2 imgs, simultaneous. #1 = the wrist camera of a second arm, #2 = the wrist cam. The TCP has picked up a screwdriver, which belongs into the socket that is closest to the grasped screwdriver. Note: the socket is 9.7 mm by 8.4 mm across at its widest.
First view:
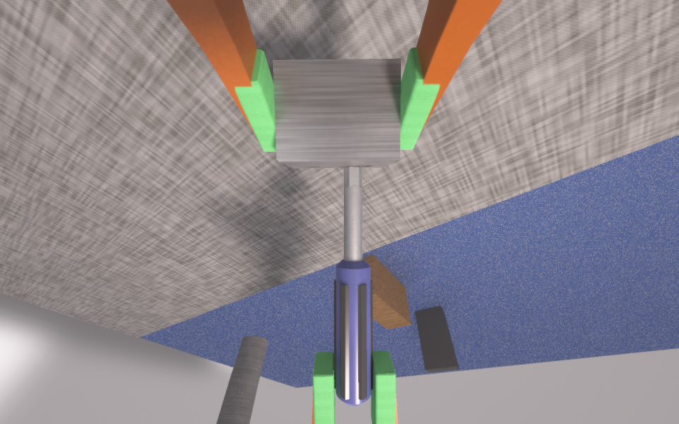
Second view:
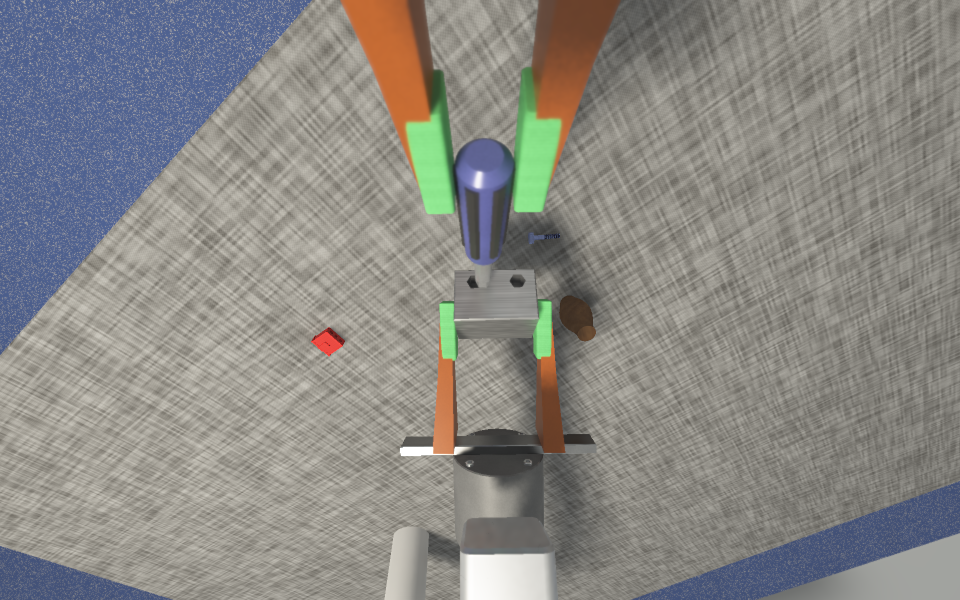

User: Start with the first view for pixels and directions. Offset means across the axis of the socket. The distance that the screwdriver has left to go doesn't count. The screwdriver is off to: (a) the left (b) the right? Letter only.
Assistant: a
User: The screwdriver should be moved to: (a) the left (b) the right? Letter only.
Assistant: b
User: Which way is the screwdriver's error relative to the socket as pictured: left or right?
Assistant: Left
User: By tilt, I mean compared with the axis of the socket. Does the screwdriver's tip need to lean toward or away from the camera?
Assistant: It needs to lean toward the camera.
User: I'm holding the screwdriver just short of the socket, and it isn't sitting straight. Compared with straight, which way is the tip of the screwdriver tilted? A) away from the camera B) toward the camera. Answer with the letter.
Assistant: A
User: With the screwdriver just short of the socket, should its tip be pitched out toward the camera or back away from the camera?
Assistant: Out toward the camera
